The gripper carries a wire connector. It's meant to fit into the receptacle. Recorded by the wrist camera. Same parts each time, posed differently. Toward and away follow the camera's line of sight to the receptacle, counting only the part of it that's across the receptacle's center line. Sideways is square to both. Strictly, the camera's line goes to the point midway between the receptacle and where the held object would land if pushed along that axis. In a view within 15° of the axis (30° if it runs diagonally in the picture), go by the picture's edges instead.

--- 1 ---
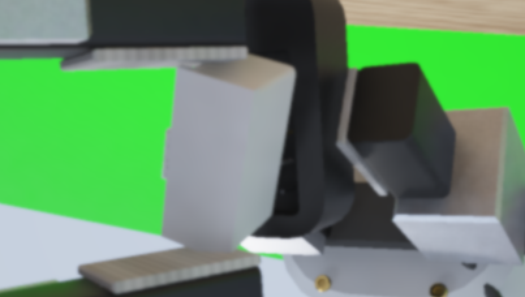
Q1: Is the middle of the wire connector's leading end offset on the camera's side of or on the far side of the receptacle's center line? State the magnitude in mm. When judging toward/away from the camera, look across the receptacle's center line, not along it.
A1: 0 mm
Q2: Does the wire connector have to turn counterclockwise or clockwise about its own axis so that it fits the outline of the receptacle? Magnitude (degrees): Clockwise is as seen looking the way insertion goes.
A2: 20° counterclockwise
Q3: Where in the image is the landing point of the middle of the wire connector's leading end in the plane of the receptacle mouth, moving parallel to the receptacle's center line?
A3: [262, 134]
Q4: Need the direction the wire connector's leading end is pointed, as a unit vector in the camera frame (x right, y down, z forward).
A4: [0.46, -0.36, 0.81]
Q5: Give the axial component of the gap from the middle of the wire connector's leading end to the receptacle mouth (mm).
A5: 5

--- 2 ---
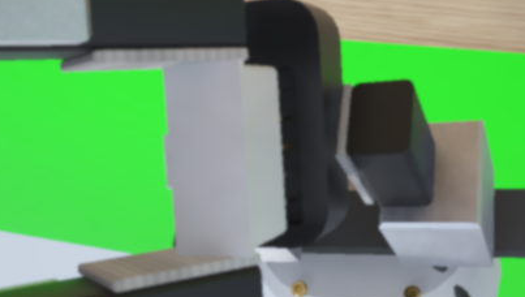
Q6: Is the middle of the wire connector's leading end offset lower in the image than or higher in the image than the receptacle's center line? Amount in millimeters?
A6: 0 mm
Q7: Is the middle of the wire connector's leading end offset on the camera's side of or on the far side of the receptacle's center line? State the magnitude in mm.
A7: 0 mm
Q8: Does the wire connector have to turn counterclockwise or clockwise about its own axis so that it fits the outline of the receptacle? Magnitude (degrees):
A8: 0°
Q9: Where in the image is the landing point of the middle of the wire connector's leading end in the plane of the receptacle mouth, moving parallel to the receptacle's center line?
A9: [265, 148]
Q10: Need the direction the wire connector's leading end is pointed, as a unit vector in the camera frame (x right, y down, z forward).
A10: [0.40, -0.11, 0.91]
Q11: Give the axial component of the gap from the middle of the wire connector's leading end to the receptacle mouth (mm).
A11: 10

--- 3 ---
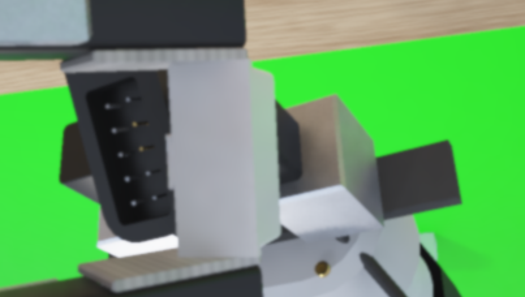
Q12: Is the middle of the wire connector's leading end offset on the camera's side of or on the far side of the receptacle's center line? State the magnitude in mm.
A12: 34 mm to the camera's side
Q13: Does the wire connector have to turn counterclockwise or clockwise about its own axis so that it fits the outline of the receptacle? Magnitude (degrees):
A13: 12° counterclockwise
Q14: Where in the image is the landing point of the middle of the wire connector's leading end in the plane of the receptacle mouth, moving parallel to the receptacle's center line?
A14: [264, 151]
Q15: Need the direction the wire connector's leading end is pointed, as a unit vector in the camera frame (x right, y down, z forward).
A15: [0.29, -0.05, 0.96]
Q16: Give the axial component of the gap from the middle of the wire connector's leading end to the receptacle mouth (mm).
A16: 12

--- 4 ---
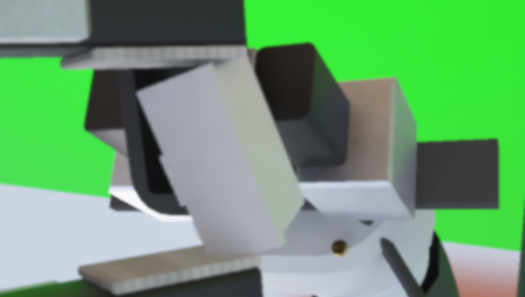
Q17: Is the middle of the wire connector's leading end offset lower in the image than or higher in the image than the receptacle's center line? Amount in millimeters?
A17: 9 mm lower
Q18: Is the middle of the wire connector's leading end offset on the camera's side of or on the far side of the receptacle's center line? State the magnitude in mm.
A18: 16 mm to the camera's side
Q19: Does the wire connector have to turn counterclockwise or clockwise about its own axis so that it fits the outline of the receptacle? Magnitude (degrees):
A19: 14° clockwise
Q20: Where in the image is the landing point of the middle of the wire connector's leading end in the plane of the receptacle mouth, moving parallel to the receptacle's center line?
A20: [250, 136]
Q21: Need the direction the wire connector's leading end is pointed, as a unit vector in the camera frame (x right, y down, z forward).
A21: [0.34, -0.33, 0.88]
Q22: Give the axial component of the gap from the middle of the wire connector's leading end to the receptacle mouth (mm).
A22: 3

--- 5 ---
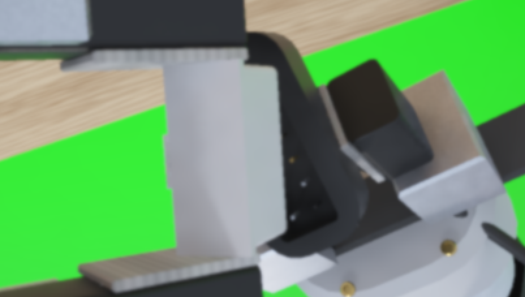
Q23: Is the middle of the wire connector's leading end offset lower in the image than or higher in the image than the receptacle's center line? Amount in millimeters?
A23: 6 mm higher
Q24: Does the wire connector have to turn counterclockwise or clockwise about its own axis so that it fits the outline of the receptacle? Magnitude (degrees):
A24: 23° counterclockwise
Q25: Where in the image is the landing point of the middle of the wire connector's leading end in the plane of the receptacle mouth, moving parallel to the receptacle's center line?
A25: [273, 138]
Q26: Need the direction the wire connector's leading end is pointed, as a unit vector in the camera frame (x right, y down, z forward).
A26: [0.40, -0.11, 0.91]
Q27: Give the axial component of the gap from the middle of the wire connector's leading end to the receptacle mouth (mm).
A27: 21
